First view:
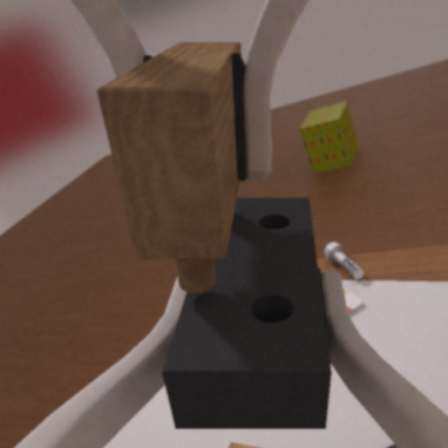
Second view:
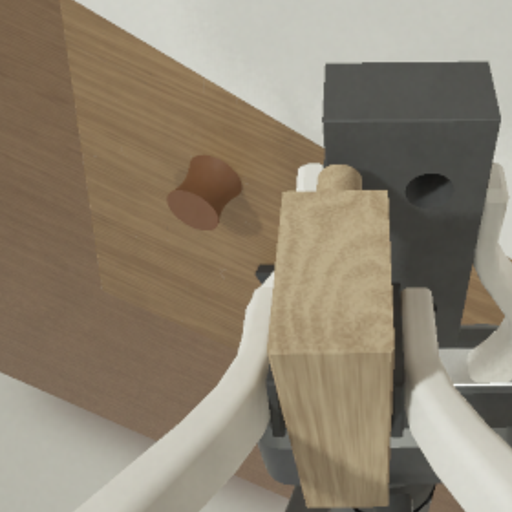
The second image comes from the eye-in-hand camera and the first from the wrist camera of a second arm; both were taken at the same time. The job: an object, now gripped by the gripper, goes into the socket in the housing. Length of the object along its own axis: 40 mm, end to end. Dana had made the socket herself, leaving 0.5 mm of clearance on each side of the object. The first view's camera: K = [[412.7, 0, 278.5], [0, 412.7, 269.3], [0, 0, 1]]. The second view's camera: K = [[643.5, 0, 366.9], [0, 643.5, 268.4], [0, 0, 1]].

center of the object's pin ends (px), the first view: (209, 239)
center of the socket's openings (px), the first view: (273, 258)
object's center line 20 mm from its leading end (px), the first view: (201, 160)
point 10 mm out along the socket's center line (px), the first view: (273, 220)
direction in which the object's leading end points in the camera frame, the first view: [0.00, 0.82, 0.57]
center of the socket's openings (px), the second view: (422, 257)
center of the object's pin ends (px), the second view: (344, 249)
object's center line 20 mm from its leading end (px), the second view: (342, 336)
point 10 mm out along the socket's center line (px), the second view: (426, 297)
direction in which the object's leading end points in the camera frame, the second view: [-0.01, -0.78, 0.62]
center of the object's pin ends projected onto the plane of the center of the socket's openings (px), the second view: (344, 240)
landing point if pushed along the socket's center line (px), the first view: (210, 246)
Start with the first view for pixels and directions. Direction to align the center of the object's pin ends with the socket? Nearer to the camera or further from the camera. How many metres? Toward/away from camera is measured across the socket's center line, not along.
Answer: 0.0071 m nearer
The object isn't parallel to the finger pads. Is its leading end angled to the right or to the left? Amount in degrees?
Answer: 1° left
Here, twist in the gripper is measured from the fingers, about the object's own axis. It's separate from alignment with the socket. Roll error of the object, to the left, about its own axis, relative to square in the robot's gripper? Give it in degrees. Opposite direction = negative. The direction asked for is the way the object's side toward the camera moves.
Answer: 0
